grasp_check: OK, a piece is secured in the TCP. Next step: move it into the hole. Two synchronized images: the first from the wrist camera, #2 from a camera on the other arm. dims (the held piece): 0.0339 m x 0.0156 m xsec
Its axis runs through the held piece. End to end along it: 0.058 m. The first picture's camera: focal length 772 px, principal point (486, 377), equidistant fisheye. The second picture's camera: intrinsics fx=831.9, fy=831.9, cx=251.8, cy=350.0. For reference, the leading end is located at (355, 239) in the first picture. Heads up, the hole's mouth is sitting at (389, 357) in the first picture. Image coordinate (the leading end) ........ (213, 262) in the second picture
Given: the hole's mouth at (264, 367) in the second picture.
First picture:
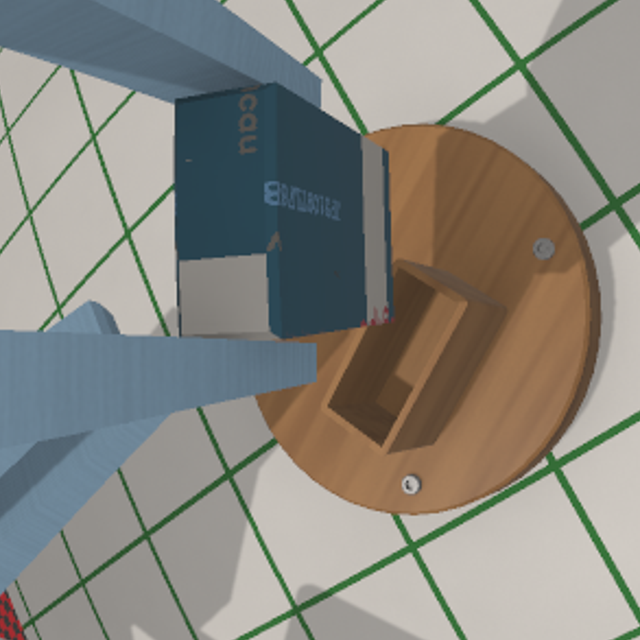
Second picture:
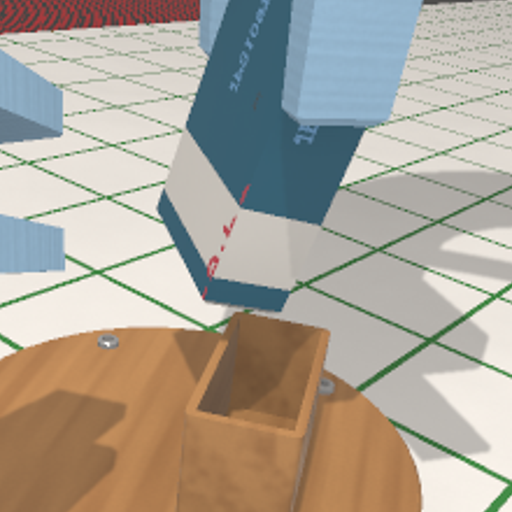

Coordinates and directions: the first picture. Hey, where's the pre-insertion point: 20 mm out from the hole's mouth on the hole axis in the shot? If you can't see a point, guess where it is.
(337, 356)
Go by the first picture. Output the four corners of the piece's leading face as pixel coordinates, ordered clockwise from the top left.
(323, 165), (384, 159), (389, 315), (327, 318)
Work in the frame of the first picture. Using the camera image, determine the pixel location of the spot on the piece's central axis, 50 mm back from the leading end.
(245, 217)
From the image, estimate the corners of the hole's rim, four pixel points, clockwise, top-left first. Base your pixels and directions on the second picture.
(240, 315), (321, 332), (294, 431), (196, 410)
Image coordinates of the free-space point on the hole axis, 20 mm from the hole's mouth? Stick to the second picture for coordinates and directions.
(280, 263)
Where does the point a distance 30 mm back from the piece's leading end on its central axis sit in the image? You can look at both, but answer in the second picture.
(271, 116)
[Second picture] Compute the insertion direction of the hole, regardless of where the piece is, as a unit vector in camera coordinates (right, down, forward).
[-0.12, 0.86, 0.50]
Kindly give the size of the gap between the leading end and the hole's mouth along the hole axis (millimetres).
9.2 mm
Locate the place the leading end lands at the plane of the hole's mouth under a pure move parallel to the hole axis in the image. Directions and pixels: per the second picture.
(208, 305)
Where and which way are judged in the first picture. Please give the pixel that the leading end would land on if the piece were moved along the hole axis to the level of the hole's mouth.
(378, 245)
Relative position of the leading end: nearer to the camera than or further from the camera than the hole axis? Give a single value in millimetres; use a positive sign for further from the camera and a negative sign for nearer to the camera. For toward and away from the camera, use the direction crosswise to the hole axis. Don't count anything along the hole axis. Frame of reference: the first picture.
6.9
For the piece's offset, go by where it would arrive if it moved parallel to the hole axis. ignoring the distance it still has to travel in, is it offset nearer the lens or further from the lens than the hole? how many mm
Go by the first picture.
further from the lens, 6.9 mm
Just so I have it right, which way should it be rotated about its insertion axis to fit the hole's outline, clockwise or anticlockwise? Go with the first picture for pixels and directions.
Clockwise
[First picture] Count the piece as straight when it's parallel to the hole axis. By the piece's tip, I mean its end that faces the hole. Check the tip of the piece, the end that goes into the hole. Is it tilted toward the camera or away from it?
Away from it
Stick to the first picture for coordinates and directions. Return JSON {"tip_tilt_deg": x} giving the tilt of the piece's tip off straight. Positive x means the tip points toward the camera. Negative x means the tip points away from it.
{"tip_tilt_deg": -14}
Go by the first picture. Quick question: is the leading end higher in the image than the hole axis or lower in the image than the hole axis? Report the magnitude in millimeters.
Higher, 22.9 mm
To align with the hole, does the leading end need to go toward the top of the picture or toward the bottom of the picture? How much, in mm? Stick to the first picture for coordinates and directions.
Down, 22.9 mm
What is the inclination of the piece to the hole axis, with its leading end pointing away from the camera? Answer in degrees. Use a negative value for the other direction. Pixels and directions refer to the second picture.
0
